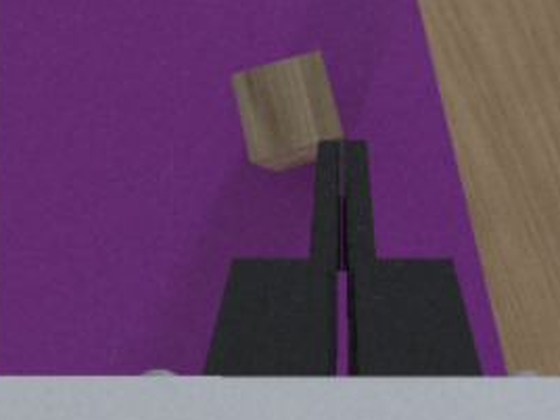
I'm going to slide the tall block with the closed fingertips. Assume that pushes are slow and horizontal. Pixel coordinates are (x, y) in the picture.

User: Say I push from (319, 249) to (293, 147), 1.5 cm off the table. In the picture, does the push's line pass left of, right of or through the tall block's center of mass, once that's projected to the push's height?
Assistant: Left of it

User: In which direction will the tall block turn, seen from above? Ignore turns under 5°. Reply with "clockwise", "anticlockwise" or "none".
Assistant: clockwise
